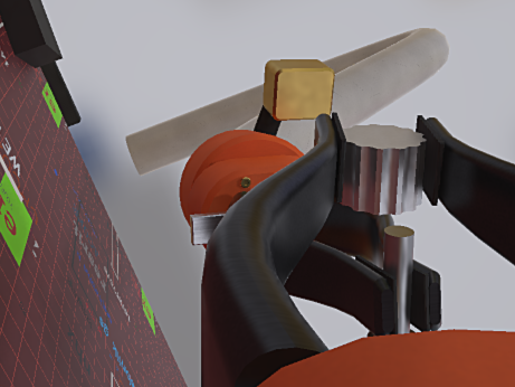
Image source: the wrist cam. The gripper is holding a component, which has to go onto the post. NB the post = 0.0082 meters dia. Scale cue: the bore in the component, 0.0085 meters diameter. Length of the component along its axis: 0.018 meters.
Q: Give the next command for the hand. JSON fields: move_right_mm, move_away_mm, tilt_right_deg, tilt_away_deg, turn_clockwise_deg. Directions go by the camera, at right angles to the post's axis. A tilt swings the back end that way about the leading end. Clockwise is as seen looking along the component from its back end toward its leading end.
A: {"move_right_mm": 6.0, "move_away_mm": 0.4, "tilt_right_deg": -1, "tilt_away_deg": 2, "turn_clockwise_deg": 0}

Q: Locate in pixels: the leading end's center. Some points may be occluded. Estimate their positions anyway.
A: (378, 197)

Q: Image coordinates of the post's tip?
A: (399, 231)

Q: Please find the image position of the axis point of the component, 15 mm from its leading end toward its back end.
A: (381, 146)

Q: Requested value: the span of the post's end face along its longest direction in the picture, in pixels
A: 30 px

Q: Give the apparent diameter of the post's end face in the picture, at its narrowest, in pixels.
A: 11 px

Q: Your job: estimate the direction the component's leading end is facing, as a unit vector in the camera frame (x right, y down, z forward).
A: [0.00, 0.97, 0.26]

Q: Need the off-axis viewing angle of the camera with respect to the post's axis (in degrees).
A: 67°

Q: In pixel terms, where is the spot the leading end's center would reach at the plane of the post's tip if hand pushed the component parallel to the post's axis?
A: (377, 230)

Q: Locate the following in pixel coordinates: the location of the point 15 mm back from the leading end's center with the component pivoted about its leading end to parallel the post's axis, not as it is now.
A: (380, 145)

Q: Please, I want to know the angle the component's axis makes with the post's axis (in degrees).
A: 3°
